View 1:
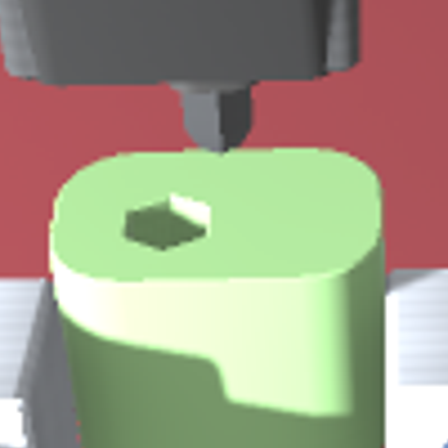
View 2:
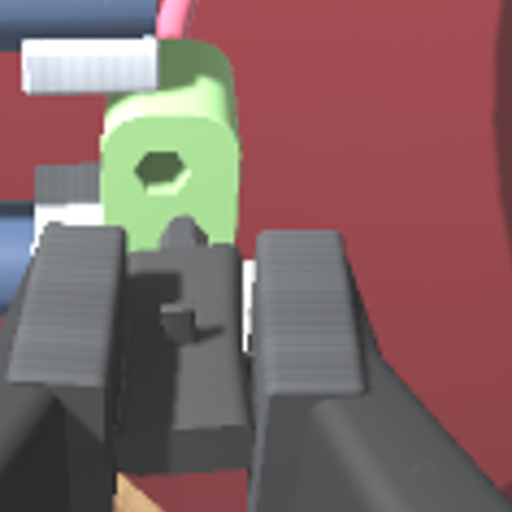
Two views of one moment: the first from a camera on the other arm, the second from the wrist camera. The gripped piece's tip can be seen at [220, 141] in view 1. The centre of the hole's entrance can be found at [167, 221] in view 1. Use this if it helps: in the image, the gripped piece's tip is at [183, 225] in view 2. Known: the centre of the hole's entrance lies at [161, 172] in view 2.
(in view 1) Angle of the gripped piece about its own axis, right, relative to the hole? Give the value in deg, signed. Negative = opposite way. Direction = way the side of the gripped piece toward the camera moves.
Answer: 7
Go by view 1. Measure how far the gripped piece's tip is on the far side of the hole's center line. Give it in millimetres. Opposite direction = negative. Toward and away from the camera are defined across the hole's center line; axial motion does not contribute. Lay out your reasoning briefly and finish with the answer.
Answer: View 1: leading end at [220, 141], hole at [167, 221]
View 2: leading end at [183, 225], hole at [161, 172]
Let g be the gap along the axis, d the offset away from view 1's camera, and s the offset to the right in view 1
s ≈ 4.2 mm
In view 1 it looks 5.1 mm out along the axis: 0.82 g + 0.58 d - 0.01 s = 5.1
In view 2 it looks 2.5 mm across the axis (right is positive): 0.99 d + 0.12 s = 2.5
Solving: g = 4.8 mm, d = 2.0 mm
Answer: 2.0
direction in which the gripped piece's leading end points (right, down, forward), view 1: [0.01, 0.79, 0.62]
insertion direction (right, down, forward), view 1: [0.01, 0.79, 0.62]
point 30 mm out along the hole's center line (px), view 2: [159, 354]
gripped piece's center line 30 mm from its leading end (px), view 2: [186, 421]
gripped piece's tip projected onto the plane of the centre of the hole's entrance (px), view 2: [182, 200]
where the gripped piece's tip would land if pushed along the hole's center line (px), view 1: [226, 199]
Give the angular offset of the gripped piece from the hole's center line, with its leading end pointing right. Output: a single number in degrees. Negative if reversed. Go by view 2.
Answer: 0
